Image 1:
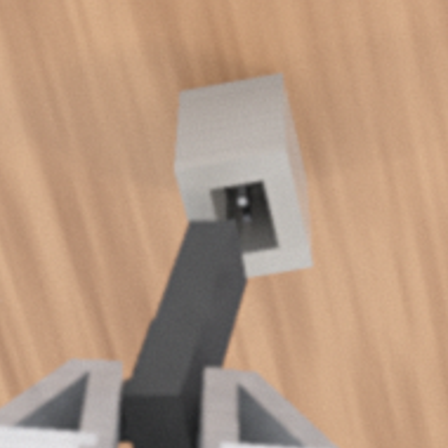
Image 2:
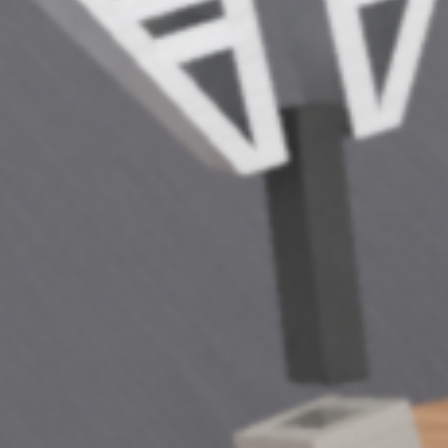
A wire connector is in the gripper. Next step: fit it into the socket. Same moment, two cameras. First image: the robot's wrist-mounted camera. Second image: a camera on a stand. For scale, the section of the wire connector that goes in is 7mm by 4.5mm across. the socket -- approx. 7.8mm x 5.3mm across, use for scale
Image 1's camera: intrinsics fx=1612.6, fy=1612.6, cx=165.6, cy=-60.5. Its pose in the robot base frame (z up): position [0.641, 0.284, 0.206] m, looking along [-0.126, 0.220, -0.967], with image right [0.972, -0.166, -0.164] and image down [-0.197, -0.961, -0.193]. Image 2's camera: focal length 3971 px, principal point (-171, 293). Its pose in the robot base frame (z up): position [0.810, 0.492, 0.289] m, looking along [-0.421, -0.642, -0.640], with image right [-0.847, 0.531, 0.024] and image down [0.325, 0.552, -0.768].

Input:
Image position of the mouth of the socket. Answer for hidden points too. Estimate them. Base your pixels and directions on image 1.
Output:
(244, 219)

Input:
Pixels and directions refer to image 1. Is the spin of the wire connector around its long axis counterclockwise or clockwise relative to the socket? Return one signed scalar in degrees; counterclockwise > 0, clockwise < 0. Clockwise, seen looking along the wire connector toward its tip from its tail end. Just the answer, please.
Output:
-2.7

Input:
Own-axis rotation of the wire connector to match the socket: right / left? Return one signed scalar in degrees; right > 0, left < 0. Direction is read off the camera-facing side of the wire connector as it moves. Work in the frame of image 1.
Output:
-2.7

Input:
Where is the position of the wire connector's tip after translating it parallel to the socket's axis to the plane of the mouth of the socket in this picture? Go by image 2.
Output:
(336, 407)

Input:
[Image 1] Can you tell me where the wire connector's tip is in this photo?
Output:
(219, 249)

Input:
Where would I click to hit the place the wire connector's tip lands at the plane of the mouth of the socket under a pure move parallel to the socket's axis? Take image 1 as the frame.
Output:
(219, 233)

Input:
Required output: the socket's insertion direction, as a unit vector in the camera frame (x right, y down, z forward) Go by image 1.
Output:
[0.04, -0.40, 0.92]

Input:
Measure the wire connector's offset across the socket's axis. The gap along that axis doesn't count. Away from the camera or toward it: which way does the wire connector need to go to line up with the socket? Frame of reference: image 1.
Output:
toward

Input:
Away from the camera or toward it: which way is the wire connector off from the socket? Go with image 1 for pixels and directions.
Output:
away

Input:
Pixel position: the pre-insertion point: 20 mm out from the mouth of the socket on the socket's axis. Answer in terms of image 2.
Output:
(260, 209)

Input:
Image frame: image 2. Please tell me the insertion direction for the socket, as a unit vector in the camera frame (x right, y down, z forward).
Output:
[0.28, 0.95, 0.15]

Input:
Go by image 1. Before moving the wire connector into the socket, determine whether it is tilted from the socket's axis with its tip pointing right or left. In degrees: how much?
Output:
Right, 10.4 degrees

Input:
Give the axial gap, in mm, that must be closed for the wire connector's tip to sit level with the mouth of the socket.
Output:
2.6 mm

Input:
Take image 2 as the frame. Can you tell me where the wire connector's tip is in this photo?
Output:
(328, 381)

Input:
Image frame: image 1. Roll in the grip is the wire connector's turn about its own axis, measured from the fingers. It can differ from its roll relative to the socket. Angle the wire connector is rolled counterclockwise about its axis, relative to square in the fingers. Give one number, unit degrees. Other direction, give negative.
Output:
+13.8

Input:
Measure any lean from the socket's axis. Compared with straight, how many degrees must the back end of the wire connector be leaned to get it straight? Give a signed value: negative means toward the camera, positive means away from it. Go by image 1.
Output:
-2.2°

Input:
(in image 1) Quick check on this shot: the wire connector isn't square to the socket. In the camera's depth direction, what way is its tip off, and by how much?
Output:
Toward the camera, 2.2°

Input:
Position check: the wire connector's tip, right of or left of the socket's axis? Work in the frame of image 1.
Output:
Left

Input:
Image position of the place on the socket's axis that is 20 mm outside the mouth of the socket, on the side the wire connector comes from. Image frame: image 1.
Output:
(245, 351)

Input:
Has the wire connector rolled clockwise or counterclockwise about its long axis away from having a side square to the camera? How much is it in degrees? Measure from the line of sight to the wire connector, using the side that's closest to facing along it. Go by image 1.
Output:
Counterclockwise, 24.3 degrees

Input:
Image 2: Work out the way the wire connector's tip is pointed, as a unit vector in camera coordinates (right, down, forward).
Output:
[0.12, 0.99, 0.07]

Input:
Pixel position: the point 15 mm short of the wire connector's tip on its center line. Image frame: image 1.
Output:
(185, 352)

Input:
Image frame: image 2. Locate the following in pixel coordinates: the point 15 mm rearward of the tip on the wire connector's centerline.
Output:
(310, 219)

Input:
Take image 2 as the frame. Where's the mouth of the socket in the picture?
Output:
(319, 417)

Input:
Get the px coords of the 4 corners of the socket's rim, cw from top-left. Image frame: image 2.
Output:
(272, 425), (319, 406), (366, 409), (319, 429)

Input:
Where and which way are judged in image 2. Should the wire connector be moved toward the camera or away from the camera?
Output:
toward the camera

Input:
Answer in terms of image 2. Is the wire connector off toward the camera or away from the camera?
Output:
away from the camera

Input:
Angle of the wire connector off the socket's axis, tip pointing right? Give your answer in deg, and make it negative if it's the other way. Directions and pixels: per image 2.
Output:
-9.1

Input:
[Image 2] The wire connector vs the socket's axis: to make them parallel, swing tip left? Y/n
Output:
No
